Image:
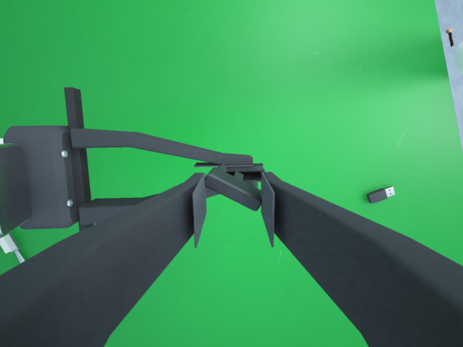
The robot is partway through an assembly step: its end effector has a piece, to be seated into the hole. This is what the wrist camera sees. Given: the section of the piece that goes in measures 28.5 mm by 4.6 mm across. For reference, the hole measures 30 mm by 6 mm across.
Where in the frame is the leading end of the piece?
(238, 175)

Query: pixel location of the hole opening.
(241, 176)

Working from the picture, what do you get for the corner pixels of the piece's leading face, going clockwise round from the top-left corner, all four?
(222, 163), (257, 181), (254, 187), (219, 169)

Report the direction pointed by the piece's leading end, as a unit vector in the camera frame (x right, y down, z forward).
[0.10, -0.22, 0.97]

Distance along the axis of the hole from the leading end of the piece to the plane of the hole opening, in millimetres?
Hard to tell when looking along the axis: about 0 to 11 mm. A look from the side would help.

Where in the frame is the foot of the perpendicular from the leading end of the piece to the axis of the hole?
(241, 177)

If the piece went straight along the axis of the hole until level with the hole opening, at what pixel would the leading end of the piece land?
(238, 174)

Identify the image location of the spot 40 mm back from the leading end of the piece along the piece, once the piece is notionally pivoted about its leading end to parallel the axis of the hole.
(240, 187)

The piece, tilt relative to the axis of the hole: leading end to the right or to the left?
Right

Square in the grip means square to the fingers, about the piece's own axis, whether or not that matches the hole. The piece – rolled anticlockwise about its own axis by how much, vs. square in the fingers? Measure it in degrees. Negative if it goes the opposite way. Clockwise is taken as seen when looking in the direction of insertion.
-27

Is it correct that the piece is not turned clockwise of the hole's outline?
No

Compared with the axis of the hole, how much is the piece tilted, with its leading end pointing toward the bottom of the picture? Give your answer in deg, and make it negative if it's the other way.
-4

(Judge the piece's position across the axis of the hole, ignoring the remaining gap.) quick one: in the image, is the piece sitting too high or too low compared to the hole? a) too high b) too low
a

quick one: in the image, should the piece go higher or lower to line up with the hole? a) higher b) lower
b
